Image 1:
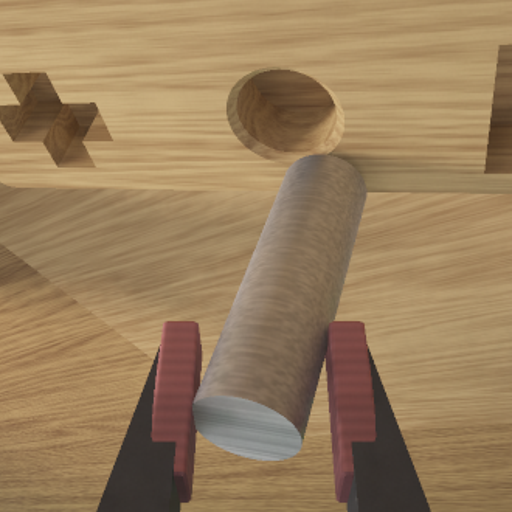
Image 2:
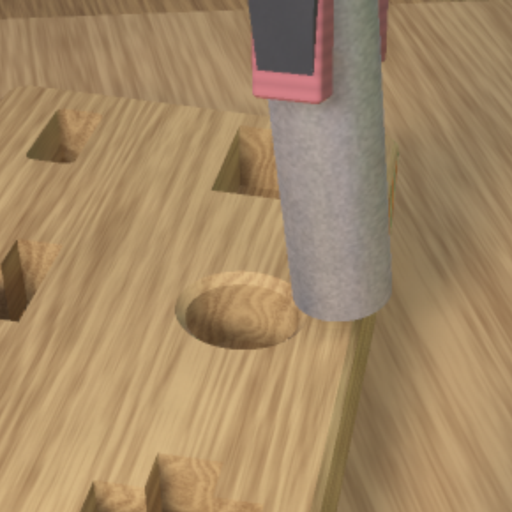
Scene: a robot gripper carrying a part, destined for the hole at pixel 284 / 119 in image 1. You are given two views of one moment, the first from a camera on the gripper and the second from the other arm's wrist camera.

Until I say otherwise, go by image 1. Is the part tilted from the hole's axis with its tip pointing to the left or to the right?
right

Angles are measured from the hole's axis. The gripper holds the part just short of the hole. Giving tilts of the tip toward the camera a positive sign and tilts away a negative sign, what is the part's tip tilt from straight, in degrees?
-6°

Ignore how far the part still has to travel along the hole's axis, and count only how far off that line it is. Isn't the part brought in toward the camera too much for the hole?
No

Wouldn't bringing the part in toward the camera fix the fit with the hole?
Yes

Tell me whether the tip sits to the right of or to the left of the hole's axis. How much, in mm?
13.3 mm right

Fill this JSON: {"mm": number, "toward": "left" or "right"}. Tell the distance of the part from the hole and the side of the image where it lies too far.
{"mm": 13.3, "toward": "right"}
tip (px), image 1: (324, 189)
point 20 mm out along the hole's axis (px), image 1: (267, 180)
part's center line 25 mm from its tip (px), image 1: (301, 259)
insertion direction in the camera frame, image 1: [0.20, -0.81, 0.55]
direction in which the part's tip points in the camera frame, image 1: [0.27, -0.73, 0.64]
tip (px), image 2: (342, 290)
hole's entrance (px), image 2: (242, 309)
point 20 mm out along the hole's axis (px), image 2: (241, 224)
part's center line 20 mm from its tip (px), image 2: (335, 207)
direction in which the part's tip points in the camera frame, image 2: [0.05, 0.68, 0.73]
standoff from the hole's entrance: 2.7 mm
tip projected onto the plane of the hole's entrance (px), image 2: (341, 301)
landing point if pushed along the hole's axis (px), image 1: (326, 182)

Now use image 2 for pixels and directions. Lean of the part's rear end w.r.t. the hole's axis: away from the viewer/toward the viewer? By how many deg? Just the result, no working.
1° toward

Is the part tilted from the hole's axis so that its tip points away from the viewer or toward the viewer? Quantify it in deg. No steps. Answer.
1° away

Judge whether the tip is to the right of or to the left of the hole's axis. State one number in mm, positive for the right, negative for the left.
20.7

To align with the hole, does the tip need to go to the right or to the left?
left
